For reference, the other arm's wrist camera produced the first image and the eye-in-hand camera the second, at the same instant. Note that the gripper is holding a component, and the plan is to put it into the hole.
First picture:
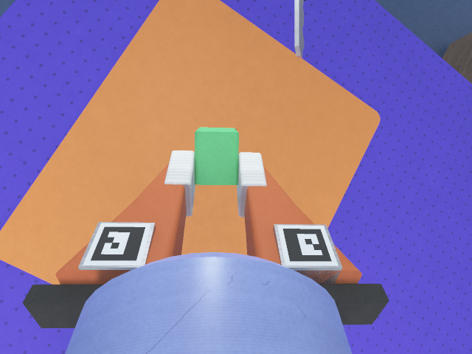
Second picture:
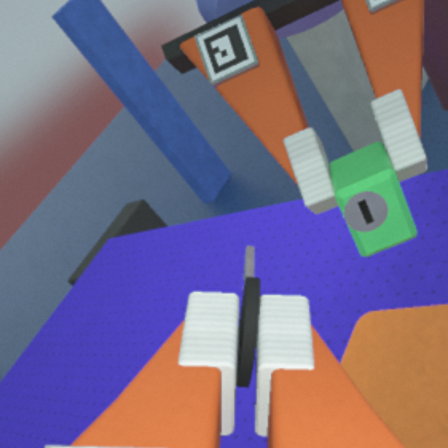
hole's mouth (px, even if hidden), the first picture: (222,129)
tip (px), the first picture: (299,56)
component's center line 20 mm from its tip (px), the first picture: (299,7)
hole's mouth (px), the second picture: (365,212)
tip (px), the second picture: (248,253)
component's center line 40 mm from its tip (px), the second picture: (247,342)
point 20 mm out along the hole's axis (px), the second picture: (375,243)
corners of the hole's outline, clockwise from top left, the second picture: (357,202), (365,199), (374,221), (366,224)
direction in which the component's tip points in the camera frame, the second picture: [-0.05, -0.58, 0.81]
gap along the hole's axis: 28.6 mm
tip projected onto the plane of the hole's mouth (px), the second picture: (250,206)
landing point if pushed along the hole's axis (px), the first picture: (298,125)
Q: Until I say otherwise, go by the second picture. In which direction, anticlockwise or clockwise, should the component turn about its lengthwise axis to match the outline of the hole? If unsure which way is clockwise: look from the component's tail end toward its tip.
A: anticlockwise
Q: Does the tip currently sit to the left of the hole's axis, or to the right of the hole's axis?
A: left
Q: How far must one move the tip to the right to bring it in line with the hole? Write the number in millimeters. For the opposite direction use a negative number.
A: +34.5
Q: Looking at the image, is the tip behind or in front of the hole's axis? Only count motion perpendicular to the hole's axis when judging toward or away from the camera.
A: in front
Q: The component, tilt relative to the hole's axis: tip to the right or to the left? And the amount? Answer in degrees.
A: left, 1 degree
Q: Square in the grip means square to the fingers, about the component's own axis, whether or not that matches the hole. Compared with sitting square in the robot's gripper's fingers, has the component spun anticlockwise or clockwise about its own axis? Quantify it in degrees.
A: clockwise, 5 degrees
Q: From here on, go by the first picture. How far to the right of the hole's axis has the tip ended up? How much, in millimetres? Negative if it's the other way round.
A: +33.3
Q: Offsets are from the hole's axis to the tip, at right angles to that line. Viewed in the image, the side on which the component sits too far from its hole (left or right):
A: Right
